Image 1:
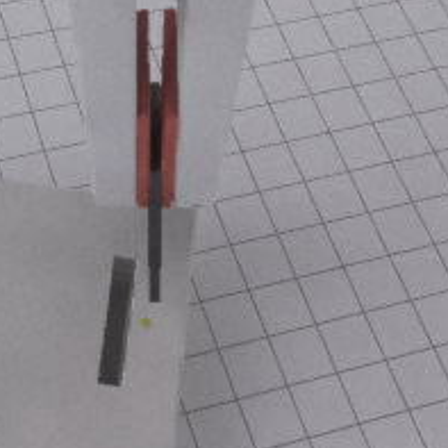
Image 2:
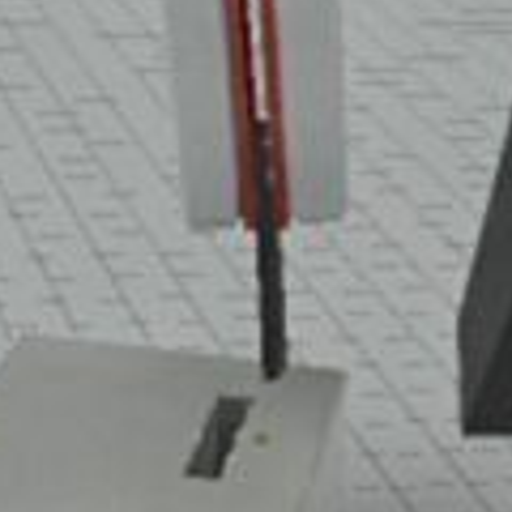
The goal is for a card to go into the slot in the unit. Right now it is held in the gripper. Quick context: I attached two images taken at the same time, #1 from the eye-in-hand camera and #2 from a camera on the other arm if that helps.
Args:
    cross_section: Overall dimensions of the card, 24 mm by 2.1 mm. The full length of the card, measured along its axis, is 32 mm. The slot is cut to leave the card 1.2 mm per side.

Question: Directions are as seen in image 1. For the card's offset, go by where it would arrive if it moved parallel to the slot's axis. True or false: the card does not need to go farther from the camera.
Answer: True
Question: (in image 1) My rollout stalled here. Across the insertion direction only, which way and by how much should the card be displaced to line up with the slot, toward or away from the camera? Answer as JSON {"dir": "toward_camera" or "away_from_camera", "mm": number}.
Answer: {"dir": "toward_camera", "mm": 13.0}
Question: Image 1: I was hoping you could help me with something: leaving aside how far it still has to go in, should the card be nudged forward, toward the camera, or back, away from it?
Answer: forward
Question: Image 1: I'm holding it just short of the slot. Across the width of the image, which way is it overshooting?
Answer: To the right.
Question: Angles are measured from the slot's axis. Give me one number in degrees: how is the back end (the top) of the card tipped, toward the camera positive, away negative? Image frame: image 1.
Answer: -15°
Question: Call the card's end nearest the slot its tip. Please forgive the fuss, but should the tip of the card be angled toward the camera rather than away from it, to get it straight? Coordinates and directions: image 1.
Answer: No
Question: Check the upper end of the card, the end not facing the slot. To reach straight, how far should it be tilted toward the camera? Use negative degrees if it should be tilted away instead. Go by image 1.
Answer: 15°
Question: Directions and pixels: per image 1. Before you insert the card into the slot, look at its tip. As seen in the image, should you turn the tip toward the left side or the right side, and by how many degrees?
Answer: The left side, 11 degrees
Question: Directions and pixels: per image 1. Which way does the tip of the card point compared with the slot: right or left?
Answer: Right
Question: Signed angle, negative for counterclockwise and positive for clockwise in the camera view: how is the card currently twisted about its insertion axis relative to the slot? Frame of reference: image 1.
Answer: -5°
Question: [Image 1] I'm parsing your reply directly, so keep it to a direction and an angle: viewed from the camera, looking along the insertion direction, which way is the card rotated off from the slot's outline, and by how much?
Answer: counterclockwise 5°
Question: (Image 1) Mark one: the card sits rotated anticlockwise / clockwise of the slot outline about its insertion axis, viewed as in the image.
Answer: anticlockwise
